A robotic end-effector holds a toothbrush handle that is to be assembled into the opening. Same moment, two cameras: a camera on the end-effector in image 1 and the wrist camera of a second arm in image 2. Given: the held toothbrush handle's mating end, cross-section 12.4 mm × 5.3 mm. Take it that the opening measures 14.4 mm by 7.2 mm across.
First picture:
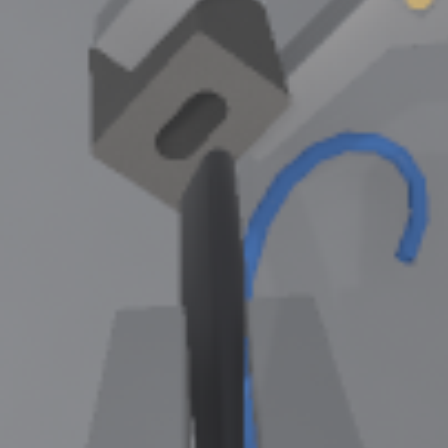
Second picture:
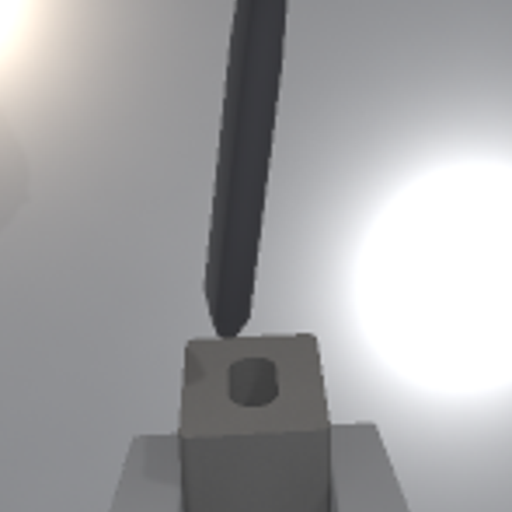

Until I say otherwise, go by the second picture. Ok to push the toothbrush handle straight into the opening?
No. Tilt the toothbrush handle's rear end 8 degrees to the left and 5 degrees away from the viewer, pivoting on its leading end. Roll it 13 degrees clockwise, as seen from its rear end. Shift the toothbrush handle 3.9 mm to the right and 1.9 mm toward the viewer. Then push it straight in.
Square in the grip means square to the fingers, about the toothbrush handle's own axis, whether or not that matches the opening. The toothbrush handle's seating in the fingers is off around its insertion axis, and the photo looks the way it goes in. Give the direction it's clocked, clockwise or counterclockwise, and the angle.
clockwise, 31°
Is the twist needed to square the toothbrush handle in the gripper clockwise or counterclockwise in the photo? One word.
counterclockwise
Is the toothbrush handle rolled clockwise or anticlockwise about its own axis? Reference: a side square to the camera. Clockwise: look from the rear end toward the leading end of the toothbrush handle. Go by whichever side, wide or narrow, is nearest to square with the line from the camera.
anticlockwise
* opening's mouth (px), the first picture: (191, 126)
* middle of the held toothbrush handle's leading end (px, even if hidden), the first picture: (206, 173)
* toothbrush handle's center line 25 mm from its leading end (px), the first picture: (210, 244)
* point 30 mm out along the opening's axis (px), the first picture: (206, 231)
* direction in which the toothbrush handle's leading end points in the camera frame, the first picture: [-0.09, -0.24, 0.97]
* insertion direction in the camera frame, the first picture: [-0.15, -0.38, 0.91]
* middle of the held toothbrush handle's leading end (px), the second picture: (223, 325)
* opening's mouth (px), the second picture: (253, 381)
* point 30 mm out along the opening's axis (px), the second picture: (245, 189)
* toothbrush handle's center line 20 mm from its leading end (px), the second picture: (238, 201)
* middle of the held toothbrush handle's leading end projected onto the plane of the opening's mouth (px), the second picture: (226, 376)
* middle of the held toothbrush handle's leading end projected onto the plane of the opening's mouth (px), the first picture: (202, 146)
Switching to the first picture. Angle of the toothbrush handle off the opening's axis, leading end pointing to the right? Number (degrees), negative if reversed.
2
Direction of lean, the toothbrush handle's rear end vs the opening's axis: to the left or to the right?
left
